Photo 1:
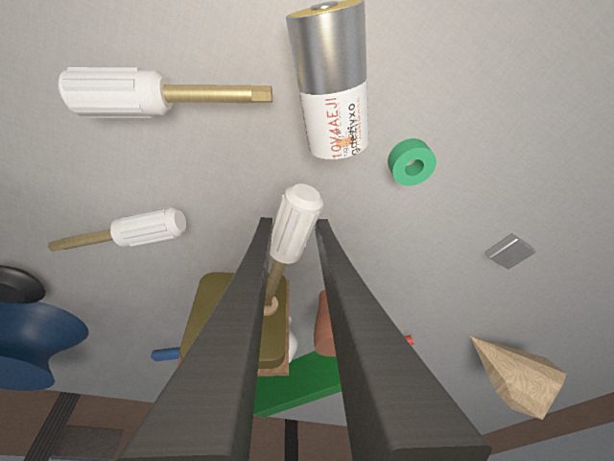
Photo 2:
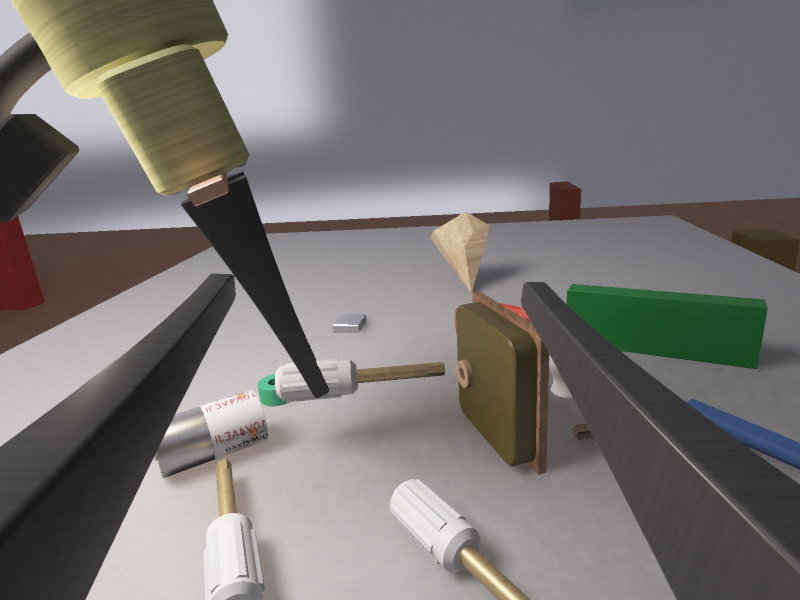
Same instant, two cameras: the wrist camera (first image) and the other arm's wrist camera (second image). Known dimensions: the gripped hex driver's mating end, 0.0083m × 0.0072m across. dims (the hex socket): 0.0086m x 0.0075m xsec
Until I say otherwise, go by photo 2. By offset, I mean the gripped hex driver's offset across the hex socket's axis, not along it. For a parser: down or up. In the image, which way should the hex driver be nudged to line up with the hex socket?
down
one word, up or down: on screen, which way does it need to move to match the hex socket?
down
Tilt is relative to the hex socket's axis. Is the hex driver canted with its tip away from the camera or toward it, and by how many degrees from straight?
Tip toward the camera, 12°
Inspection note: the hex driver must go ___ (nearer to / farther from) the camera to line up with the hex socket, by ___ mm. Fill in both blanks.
Farther from, 3.4 mm
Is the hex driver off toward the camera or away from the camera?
toward the camera
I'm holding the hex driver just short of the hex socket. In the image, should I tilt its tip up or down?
Up
